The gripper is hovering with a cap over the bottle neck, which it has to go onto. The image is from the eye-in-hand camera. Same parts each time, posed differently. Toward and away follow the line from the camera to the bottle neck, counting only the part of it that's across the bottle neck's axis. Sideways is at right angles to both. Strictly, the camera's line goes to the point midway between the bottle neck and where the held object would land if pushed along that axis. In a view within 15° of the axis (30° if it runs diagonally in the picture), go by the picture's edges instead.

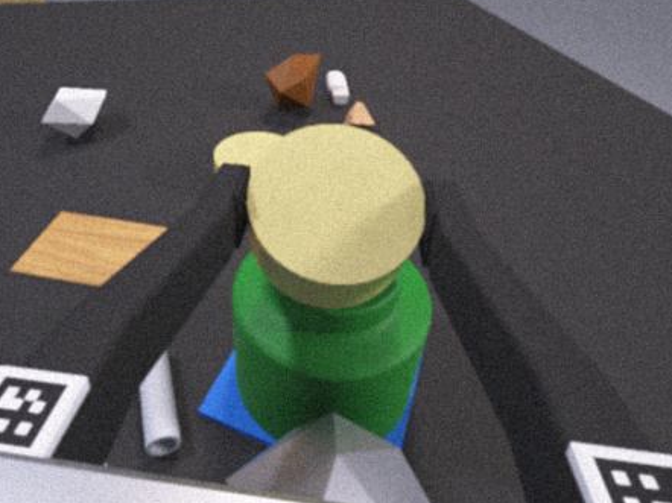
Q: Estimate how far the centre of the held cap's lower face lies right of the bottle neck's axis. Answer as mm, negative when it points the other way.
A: -3.8
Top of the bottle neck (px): (334, 258)

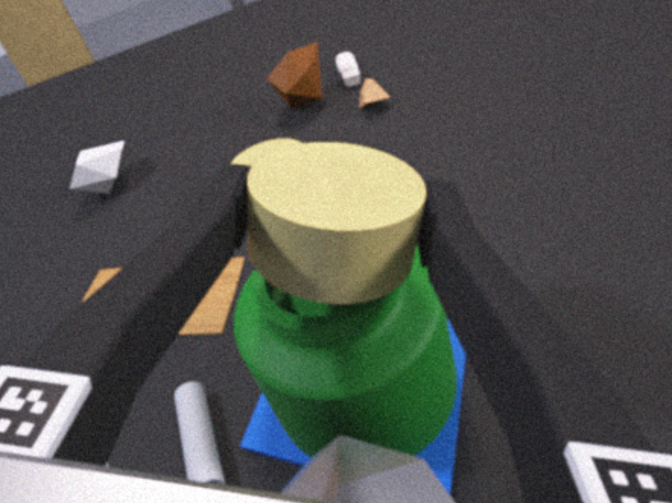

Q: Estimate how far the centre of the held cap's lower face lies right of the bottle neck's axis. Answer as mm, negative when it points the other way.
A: +5.3
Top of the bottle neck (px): (321, 266)

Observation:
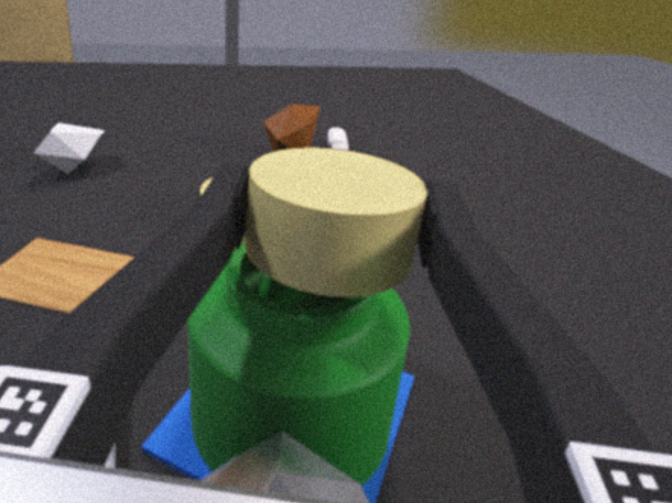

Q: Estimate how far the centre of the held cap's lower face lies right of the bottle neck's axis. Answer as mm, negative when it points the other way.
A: +8.5
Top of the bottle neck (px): (301, 267)

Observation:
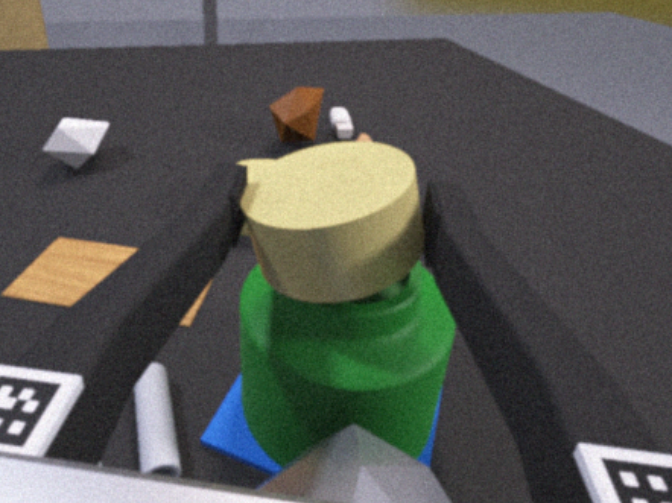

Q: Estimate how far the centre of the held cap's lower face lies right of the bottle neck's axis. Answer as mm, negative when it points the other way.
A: -4.0
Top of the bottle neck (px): (349, 262)

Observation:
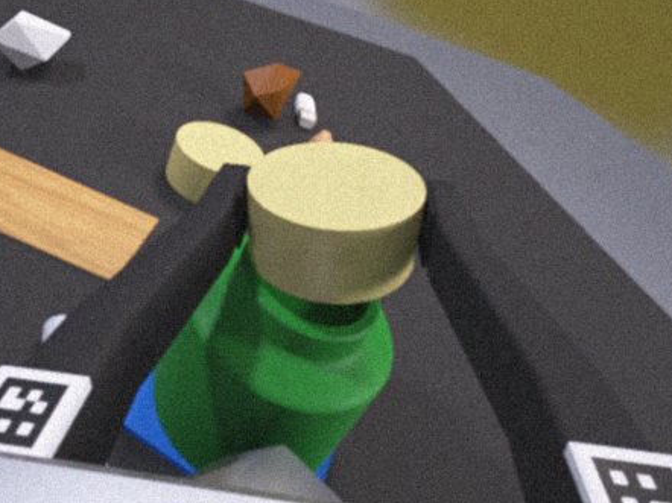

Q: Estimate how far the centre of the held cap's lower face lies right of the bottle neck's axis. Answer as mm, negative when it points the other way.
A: 0.0
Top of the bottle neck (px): (313, 275)

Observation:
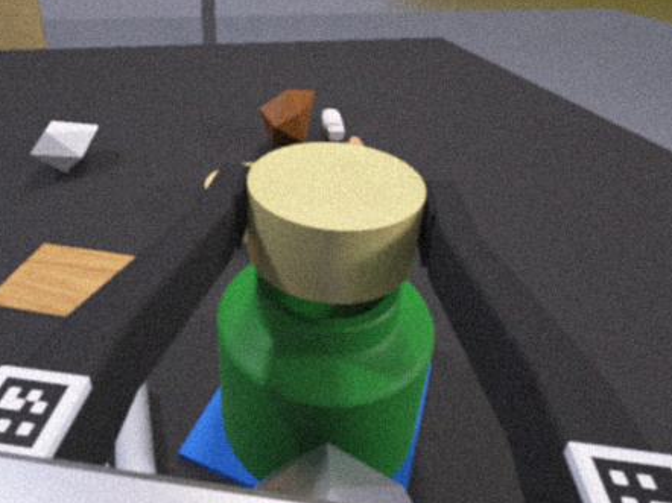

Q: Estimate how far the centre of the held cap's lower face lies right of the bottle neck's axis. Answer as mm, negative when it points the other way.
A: 0.0
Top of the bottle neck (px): (327, 274)

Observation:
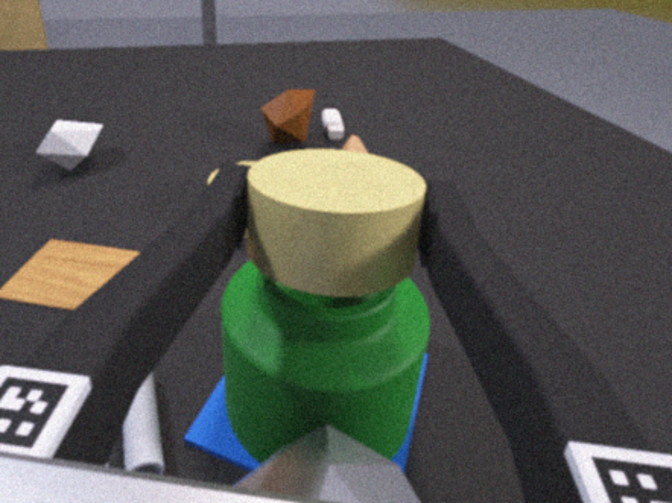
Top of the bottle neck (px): (327, 266)

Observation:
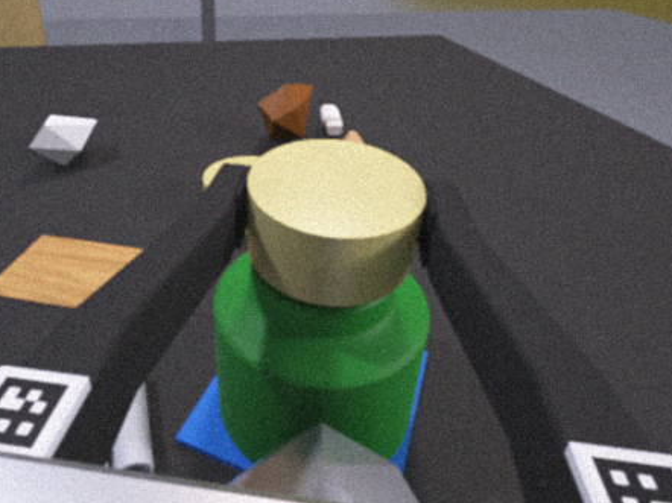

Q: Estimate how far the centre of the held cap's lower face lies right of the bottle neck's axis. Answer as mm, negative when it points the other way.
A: +1.6
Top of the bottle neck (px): (323, 260)
